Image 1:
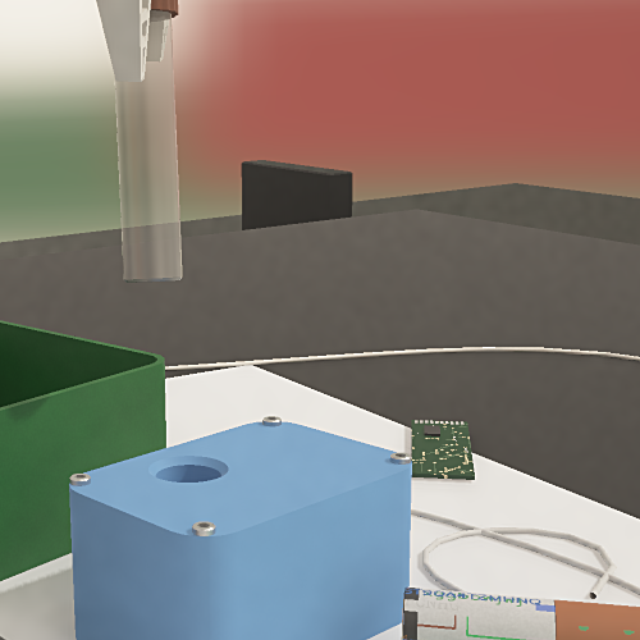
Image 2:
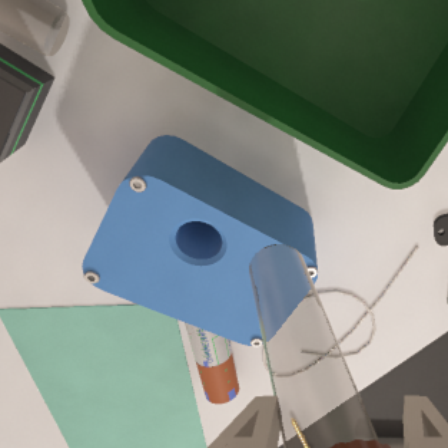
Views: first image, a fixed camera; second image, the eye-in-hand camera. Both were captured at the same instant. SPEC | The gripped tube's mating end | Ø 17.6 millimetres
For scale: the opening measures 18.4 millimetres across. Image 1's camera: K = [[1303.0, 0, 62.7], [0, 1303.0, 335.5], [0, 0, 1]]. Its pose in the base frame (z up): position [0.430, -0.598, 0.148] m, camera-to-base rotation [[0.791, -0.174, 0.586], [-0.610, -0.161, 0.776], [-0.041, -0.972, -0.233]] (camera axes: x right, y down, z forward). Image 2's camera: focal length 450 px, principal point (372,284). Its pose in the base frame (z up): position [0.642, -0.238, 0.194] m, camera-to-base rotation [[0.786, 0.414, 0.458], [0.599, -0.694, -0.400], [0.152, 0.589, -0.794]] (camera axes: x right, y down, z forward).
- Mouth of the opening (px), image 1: (188,468)
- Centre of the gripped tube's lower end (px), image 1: (153,281)
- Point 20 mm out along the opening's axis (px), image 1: (187,400)
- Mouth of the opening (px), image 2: (198,243)
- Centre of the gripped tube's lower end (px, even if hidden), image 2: (277,267)
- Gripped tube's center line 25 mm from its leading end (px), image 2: (290,312)
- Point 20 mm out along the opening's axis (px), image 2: (190,270)
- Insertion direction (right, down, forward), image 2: [-0.15, -0.59, 0.79]
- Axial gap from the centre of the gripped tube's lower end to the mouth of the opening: 46.2 mm
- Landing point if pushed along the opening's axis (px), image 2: (278,202)
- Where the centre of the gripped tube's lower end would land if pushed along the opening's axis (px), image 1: (156,429)

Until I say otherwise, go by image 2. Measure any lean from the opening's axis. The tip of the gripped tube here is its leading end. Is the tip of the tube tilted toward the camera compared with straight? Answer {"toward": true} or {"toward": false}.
{"toward": false}

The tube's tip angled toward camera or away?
away

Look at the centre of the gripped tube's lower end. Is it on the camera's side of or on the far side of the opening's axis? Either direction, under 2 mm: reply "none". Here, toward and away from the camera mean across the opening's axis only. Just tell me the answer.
Camera's side

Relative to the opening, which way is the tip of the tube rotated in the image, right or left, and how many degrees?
Left, 8 degrees

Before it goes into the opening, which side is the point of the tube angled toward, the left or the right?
It's angled toward the left.

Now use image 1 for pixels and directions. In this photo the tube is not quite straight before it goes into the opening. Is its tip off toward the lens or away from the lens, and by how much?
Toward the lens, 10°

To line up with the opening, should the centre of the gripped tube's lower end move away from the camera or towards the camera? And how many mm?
36.8 mm towards

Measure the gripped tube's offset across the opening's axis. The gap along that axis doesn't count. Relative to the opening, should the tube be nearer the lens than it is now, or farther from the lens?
Nearer
